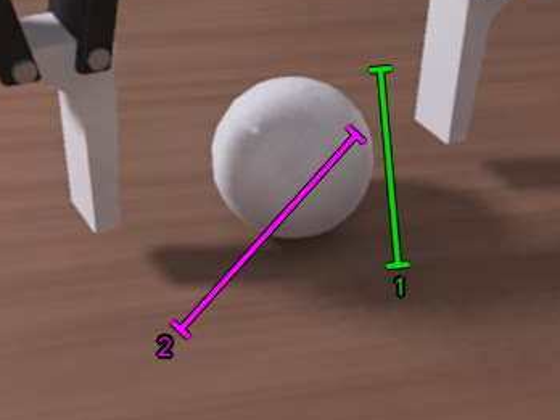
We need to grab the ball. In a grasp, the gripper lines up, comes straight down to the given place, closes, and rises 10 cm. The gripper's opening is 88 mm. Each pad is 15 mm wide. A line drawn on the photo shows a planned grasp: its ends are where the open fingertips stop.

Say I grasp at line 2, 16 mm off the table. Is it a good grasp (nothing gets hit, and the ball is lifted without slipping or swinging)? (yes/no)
yes
